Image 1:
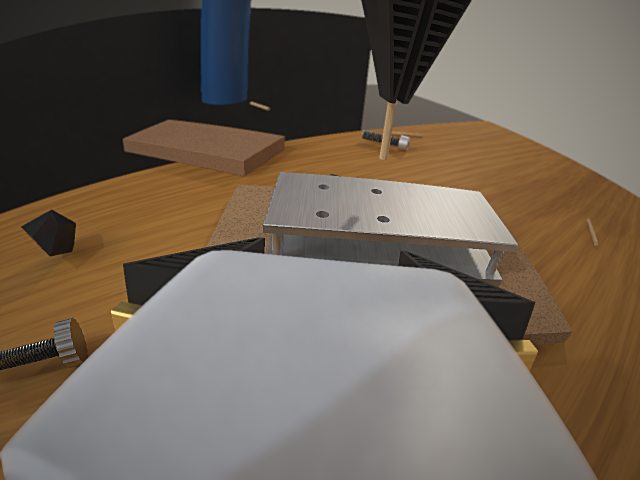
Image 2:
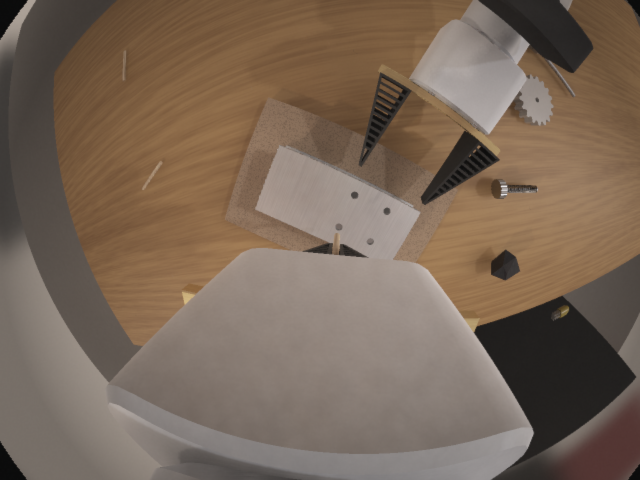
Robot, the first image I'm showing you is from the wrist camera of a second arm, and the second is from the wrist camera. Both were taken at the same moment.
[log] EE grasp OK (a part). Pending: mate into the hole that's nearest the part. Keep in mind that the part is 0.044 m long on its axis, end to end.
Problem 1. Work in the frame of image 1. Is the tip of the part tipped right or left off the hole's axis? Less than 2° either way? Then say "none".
none
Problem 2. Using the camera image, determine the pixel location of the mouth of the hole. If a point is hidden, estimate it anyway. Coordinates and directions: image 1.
[376, 191]
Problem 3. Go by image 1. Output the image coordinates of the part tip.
[383, 158]
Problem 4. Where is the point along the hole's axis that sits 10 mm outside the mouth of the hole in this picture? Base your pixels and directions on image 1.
[379, 173]
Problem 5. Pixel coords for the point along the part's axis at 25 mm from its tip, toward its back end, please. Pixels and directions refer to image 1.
[391, 109]
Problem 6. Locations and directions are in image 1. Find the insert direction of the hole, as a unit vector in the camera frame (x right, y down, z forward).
[-0.07, 0.81, 0.58]
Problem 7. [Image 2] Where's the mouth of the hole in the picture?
[338, 227]
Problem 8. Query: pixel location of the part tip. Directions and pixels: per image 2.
[337, 235]
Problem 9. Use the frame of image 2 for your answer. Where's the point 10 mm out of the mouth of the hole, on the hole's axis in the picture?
[338, 231]
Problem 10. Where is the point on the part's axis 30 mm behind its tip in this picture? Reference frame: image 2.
[335, 253]
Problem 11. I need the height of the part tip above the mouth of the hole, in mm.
18.3 mm
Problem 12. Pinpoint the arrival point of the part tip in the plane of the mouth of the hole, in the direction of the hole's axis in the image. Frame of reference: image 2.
[337, 227]
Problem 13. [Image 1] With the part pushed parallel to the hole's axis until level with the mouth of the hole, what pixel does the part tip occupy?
[377, 191]
